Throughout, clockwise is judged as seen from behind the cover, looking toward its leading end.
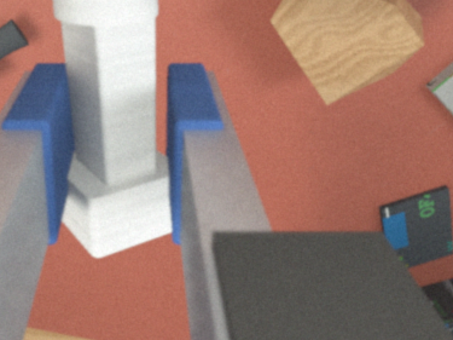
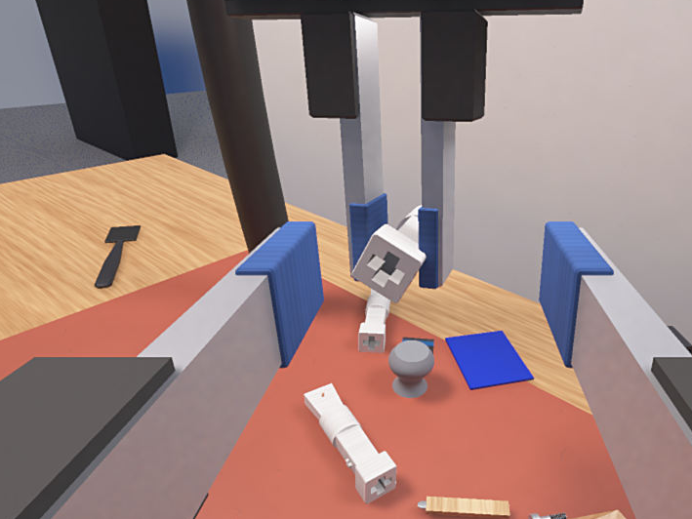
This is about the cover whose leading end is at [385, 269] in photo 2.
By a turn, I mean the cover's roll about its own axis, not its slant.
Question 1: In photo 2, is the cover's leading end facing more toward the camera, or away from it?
toward

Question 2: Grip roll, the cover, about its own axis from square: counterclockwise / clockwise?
counterclockwise
